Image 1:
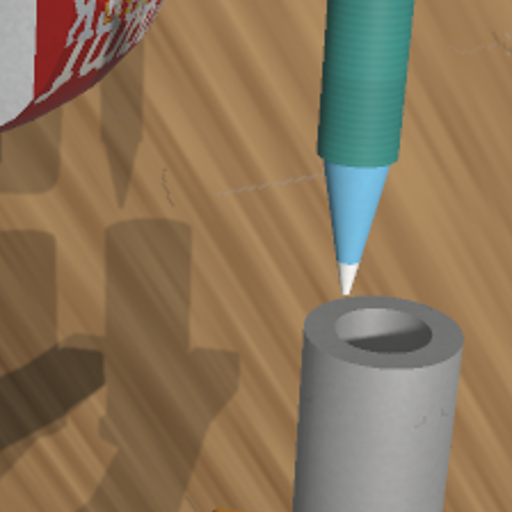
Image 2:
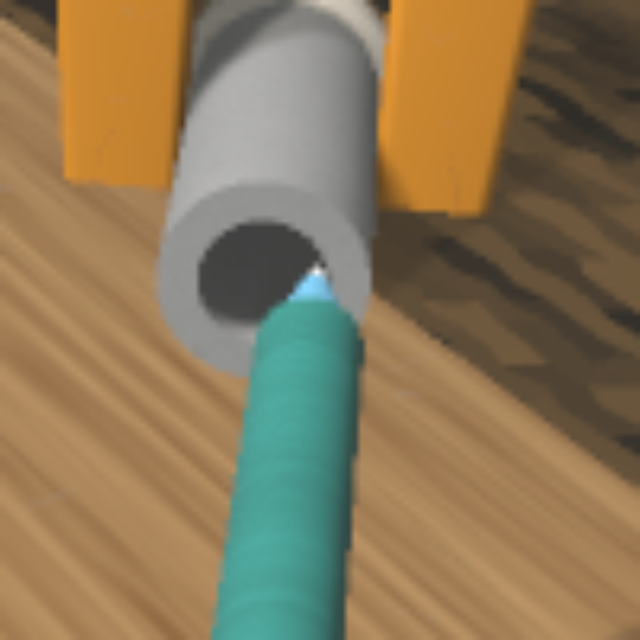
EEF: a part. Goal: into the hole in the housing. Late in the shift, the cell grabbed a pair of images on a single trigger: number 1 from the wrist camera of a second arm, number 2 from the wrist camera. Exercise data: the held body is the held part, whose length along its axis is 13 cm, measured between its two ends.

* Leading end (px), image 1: (345, 293)
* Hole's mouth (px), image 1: (383, 330)
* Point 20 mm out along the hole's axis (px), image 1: (401, 129)
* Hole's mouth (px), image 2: (262, 281)
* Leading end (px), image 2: (317, 271)
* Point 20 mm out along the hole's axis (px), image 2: (248, 397)
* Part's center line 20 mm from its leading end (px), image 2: (304, 388)
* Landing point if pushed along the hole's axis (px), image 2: (319, 244)
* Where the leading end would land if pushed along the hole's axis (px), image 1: (341, 341)
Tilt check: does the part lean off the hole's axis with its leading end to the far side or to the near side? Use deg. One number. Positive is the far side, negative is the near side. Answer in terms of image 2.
0
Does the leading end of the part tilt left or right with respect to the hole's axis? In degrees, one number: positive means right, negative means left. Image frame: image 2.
1
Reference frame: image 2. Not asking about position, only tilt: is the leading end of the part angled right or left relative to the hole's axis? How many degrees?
1° right
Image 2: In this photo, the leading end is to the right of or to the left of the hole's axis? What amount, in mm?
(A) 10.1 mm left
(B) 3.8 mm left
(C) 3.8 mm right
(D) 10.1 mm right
C
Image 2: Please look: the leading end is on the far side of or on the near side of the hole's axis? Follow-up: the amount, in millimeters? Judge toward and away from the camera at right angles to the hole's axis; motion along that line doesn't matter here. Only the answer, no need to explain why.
3.2 mm to the near side
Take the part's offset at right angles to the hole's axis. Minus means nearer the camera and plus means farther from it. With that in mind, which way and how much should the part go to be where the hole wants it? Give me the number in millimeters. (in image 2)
+3.2 mm
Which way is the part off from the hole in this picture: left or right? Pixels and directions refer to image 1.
left
